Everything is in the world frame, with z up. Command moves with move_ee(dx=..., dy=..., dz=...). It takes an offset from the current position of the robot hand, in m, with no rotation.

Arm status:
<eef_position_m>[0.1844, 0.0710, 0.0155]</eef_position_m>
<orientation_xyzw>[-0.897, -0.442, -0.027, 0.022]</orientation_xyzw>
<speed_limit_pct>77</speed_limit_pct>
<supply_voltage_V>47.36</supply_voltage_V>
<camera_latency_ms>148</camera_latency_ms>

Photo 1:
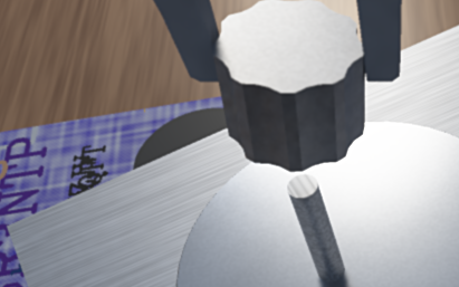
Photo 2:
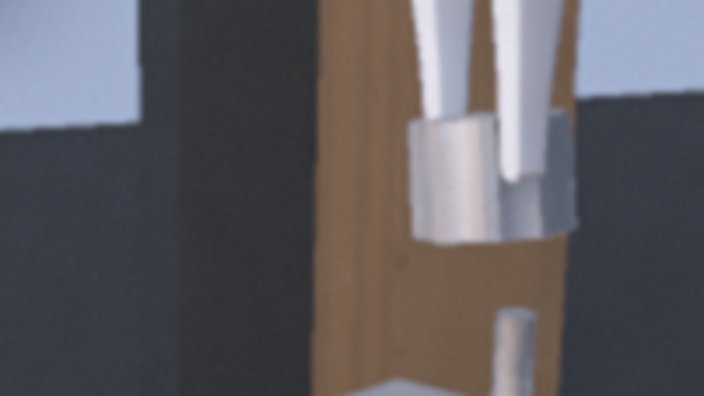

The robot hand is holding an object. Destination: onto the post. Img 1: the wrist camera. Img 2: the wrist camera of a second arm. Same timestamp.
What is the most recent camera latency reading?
148 ms
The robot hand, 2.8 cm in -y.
move_ee(dx=0.0000, dy=-0.0280, dz=0.0000)
